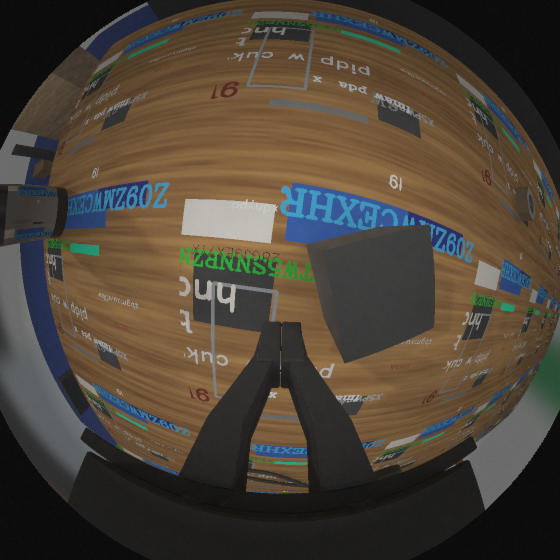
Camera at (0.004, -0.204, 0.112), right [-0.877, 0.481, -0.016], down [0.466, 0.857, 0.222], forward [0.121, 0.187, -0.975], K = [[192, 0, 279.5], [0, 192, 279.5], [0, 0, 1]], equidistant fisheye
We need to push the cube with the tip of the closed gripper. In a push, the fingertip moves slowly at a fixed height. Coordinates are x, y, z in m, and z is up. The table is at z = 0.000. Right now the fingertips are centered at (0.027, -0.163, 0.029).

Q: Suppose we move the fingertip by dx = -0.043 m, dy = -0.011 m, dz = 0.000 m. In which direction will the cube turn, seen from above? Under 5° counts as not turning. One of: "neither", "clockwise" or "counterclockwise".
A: clockwise

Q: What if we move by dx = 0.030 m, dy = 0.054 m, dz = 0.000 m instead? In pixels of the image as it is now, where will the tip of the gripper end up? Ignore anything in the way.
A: (279, 414)

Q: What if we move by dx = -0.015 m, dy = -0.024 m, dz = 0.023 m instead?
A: (285, 298)
